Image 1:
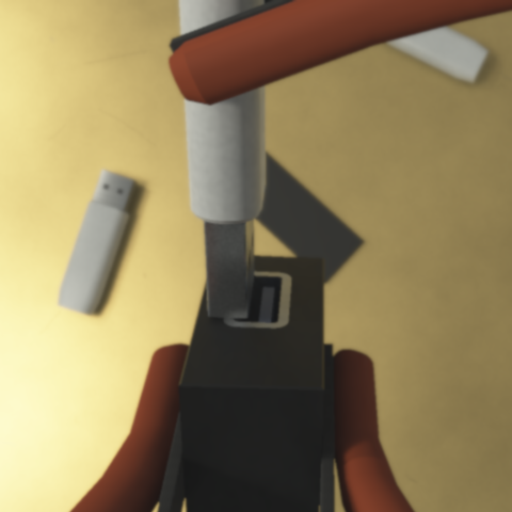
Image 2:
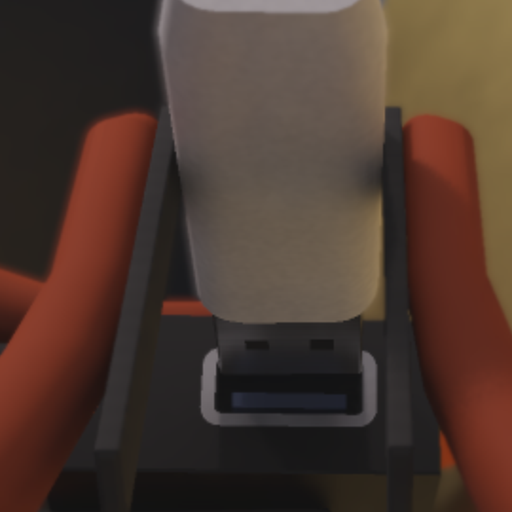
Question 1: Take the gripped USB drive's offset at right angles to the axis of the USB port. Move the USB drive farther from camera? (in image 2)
No
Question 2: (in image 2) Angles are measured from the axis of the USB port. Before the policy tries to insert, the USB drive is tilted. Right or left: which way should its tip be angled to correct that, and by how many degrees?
Left, 2.8 degrees
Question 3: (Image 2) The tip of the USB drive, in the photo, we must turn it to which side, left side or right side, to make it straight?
left
